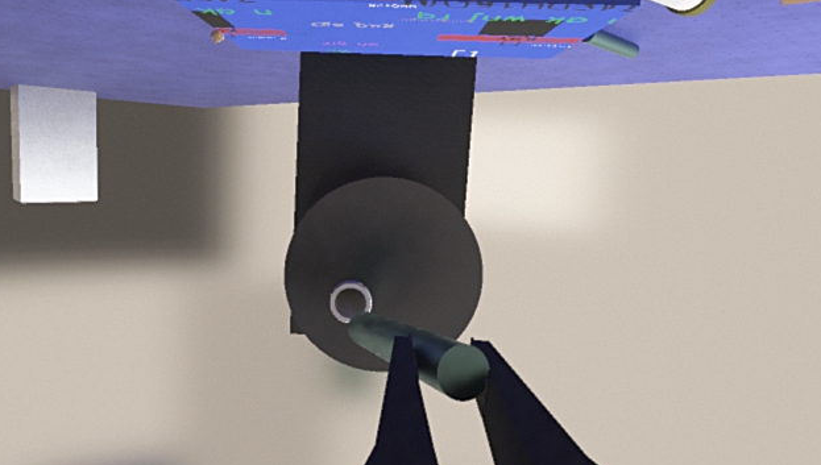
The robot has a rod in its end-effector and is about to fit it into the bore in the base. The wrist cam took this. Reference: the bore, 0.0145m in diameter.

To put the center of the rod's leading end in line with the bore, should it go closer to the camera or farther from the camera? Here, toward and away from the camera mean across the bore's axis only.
closer
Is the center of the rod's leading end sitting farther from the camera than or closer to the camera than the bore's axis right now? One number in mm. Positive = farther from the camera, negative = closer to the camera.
5.4
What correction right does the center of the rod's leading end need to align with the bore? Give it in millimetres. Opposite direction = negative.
-5.0
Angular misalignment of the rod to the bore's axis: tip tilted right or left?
left
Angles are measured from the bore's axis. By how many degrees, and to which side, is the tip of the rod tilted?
14° to the left
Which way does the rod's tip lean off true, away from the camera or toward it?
Away
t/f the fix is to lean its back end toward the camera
false
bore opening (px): [350, 303]
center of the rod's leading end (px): [364, 328]
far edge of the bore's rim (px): [351, 318]
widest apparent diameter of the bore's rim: 32 px
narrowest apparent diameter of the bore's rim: 31 px
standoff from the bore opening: 20.4 mm
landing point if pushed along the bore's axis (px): [362, 313]
